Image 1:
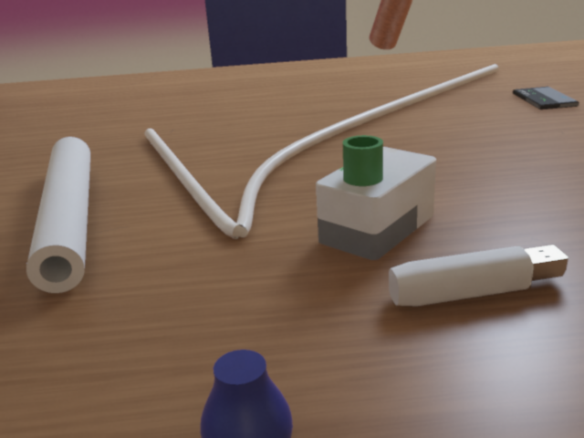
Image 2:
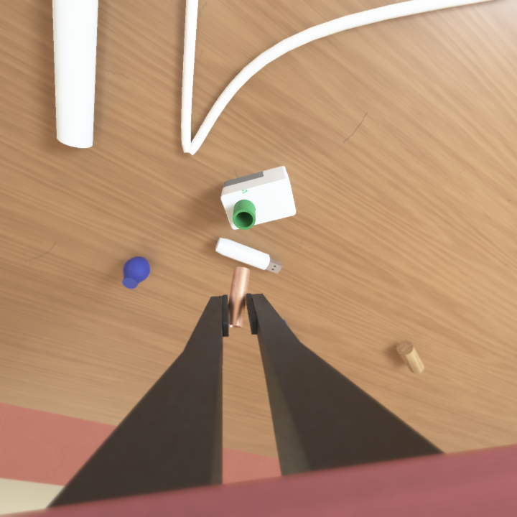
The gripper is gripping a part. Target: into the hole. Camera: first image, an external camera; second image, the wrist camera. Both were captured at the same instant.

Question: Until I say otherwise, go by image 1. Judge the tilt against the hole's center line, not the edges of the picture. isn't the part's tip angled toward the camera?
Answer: no
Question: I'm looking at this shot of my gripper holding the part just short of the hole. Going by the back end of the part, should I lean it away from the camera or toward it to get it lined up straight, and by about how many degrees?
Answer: Away from the camera, 29°
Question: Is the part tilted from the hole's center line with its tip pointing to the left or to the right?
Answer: Left
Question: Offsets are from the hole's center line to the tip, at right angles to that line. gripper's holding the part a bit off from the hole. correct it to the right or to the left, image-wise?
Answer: to the left
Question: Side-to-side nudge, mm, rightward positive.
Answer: -6.3 mm
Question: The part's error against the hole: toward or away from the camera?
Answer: Toward
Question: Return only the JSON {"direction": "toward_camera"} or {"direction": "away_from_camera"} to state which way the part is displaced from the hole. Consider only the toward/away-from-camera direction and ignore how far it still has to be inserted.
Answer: {"direction": "toward_camera"}
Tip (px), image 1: [382, 40]
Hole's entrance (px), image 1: [362, 141]
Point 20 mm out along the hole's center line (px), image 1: [362, 83]
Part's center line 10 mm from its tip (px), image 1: [392, 12]
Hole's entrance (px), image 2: [244, 219]
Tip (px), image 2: [241, 269]
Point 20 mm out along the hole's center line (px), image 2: [243, 237]
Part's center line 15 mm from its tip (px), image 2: [237, 297]
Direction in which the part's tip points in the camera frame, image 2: [0.11, -0.92, 0.37]
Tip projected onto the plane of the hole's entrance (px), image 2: [243, 234]
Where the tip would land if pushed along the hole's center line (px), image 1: [382, 149]
